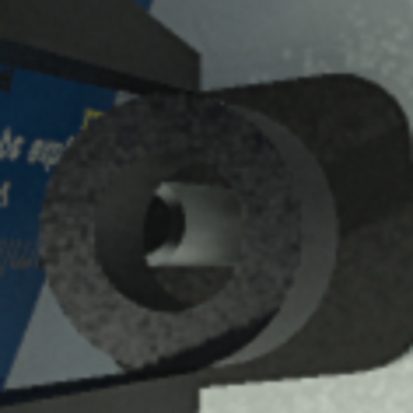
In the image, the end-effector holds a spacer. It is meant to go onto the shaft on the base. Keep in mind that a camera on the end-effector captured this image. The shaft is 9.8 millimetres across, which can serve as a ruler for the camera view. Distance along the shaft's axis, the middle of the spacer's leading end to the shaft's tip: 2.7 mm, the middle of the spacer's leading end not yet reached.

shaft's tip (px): (140, 222)
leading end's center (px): (213, 234)
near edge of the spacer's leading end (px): (338, 241)
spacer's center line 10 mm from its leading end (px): (180, 232)
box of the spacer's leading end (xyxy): [92, 104, 338, 365]
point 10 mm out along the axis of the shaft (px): (104, 220)
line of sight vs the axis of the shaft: 22 degrees
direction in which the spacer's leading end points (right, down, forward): [0.25, 0.00, 0.97]
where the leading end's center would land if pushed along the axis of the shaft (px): (221, 235)
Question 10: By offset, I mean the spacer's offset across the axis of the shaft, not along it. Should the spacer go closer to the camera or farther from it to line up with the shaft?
Farther
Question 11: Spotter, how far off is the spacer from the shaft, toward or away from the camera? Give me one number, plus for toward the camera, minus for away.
+9.6 mm
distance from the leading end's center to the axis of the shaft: 9.6 mm
